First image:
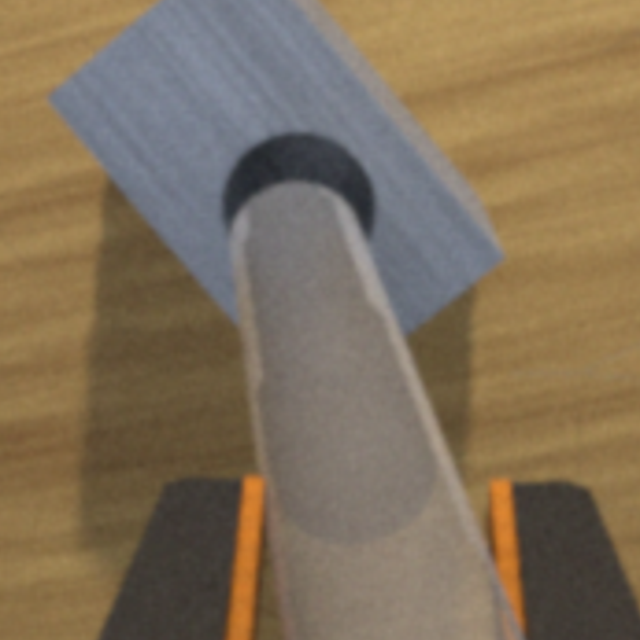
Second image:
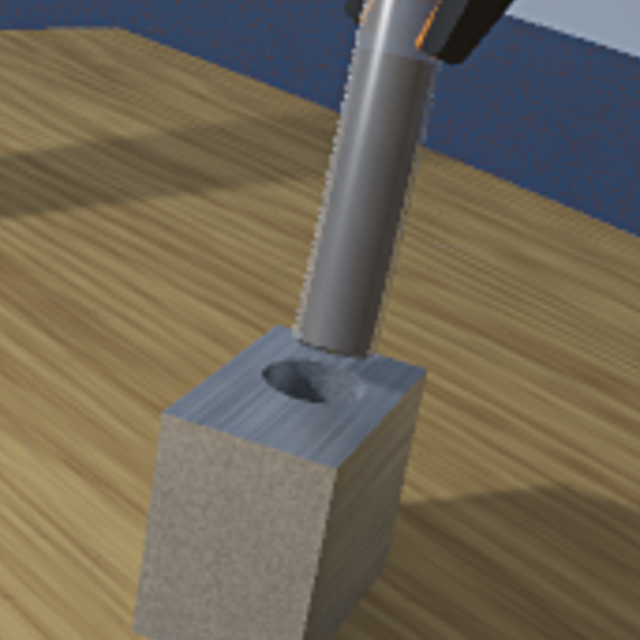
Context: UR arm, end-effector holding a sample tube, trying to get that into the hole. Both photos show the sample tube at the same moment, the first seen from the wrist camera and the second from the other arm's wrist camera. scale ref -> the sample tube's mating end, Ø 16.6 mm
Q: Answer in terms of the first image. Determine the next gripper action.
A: Swing the sample tube's rear end 8.9° left and 9.7° up in the image, pivoting on its tip. Shift the sample tube 3 mm up in the image. Then push it straight in.
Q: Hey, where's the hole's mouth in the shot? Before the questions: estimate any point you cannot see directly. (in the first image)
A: (298, 208)
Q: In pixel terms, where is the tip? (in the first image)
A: (294, 241)
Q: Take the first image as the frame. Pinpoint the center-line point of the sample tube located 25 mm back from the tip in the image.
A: (315, 324)
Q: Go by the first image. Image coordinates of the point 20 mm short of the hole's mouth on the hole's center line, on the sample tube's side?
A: (287, 239)
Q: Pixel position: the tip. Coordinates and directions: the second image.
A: (333, 348)
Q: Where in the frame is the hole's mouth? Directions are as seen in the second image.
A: (314, 381)
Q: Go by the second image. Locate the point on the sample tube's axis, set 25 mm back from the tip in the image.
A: (361, 221)
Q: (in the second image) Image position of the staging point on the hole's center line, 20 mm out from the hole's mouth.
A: (330, 284)
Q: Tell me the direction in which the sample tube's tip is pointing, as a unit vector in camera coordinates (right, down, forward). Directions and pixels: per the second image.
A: [-0.20, 0.96, 0.19]
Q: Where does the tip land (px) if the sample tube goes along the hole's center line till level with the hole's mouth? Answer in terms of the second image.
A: (327, 380)
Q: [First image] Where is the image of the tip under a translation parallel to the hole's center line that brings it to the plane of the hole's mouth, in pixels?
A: (298, 230)
